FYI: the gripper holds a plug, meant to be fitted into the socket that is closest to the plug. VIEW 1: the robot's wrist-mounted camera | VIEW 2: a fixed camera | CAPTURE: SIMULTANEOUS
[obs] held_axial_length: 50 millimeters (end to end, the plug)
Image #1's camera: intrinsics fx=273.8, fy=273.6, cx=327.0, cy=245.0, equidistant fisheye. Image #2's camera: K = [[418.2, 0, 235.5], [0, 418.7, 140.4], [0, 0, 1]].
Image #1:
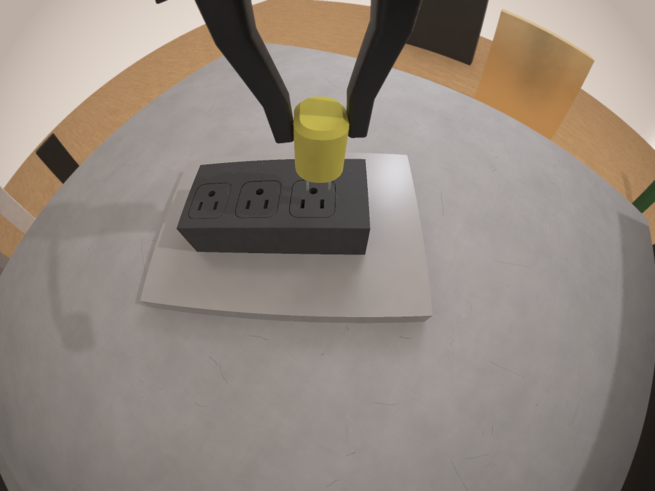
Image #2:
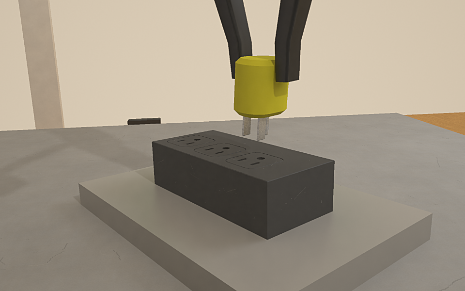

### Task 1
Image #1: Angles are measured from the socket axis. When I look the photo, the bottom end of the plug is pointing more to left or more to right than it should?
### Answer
left
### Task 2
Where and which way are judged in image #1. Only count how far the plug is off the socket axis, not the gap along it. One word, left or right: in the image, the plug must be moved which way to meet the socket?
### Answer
left
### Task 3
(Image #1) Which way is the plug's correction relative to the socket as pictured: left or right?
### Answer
Left
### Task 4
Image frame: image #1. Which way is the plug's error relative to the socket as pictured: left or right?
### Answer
Right
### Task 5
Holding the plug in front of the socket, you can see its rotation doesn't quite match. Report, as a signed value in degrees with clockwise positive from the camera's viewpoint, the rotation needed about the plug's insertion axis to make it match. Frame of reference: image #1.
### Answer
+5 degrees
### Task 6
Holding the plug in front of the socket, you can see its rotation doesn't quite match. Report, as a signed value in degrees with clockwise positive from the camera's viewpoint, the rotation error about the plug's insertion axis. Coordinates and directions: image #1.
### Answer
-5 degrees
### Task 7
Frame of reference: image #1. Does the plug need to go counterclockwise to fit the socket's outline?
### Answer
No
